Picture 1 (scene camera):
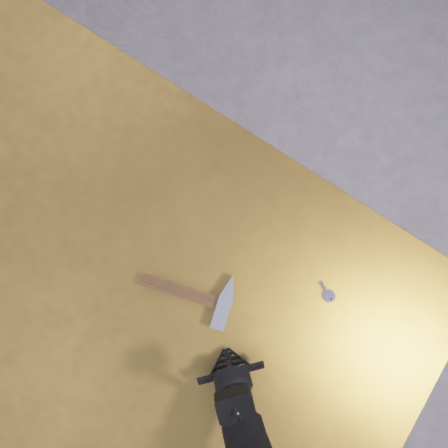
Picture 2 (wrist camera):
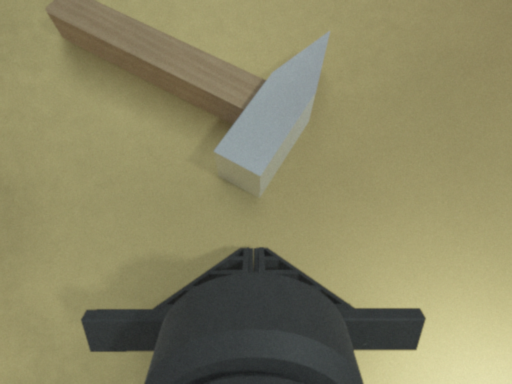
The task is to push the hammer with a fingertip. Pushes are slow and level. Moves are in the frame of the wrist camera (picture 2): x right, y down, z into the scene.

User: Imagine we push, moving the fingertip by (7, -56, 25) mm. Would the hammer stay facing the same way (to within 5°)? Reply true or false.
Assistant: true
